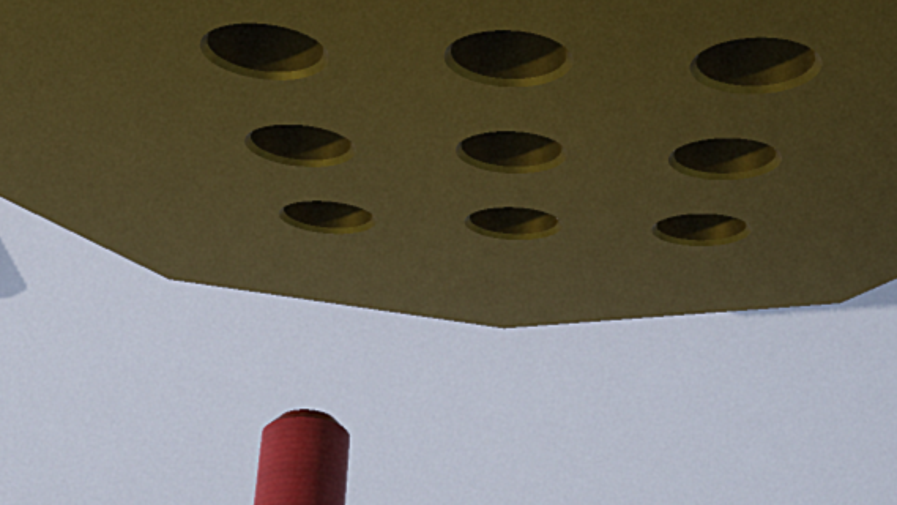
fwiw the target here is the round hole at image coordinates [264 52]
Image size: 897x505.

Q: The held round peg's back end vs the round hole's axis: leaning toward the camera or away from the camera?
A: toward
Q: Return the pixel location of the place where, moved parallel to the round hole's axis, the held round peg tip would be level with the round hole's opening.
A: (335, 138)
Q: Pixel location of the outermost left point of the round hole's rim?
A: (206, 46)
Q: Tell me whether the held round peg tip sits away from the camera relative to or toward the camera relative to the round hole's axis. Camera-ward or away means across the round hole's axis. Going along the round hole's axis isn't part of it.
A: away
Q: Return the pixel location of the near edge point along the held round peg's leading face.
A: (309, 409)
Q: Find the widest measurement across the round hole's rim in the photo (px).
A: 117 px
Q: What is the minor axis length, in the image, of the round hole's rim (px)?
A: 50 px
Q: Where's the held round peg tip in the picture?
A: (307, 421)
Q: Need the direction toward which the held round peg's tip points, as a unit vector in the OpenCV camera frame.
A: [0.00, -0.78, 0.62]
